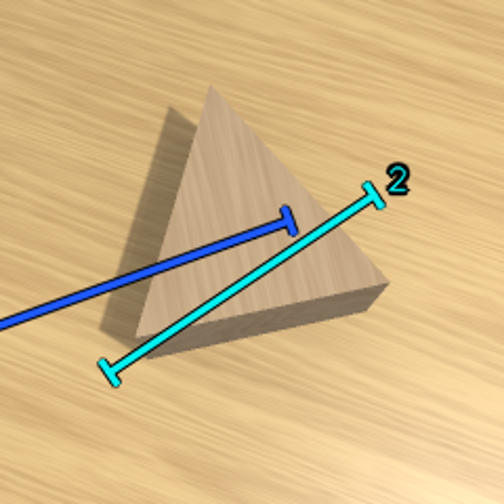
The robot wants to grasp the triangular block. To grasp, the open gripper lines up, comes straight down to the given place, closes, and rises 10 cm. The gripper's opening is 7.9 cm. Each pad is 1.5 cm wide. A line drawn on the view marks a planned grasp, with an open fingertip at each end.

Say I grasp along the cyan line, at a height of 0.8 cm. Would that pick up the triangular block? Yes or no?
Yes
